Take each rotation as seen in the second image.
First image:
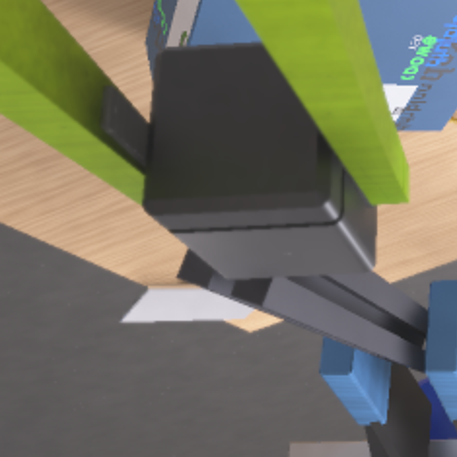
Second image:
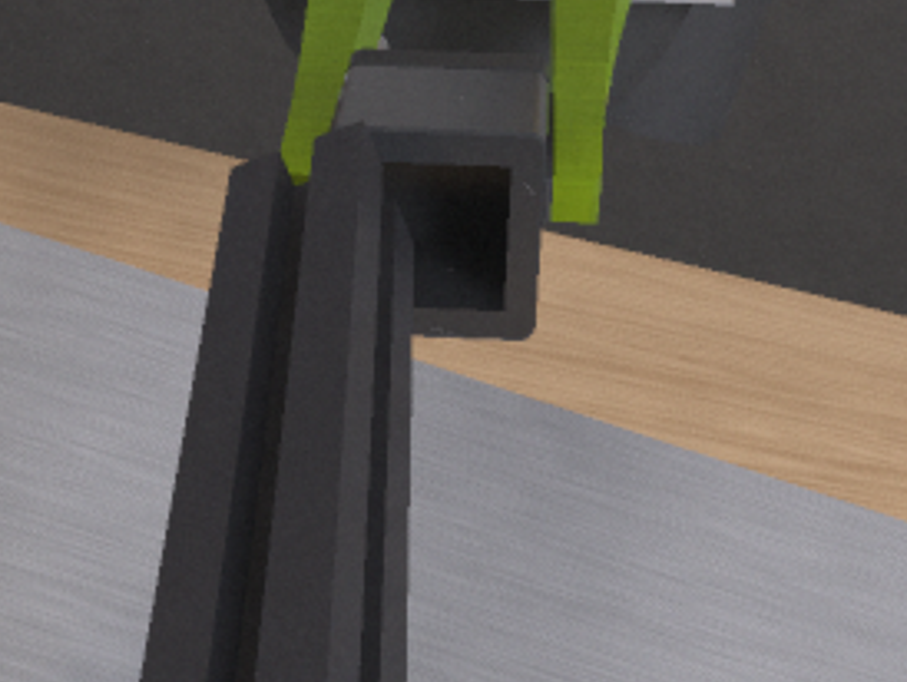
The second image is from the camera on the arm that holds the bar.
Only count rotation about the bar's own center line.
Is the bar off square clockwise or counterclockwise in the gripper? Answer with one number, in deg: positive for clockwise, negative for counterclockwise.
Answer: -20
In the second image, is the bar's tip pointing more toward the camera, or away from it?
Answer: Away
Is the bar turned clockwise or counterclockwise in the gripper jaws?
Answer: Counterclockwise
